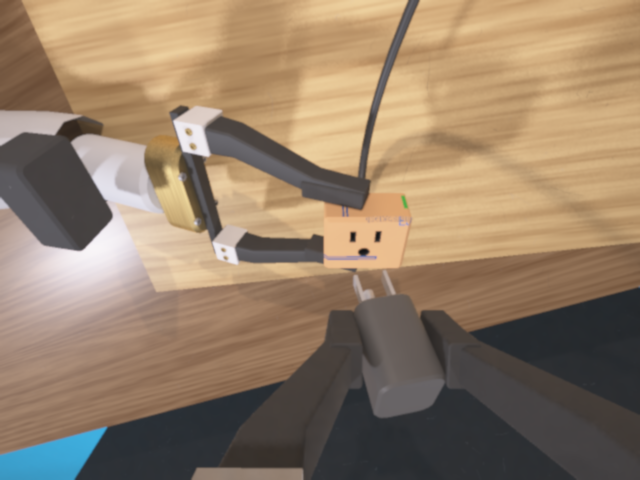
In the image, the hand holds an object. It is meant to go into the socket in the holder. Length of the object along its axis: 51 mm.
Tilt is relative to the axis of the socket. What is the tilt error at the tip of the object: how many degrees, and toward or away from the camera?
2° toward the camera
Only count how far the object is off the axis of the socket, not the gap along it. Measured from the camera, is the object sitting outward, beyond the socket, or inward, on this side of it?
Inward
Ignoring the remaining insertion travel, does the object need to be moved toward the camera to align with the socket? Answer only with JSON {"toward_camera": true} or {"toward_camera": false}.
{"toward_camera": false}
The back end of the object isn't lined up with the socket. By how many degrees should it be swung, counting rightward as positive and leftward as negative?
-10°
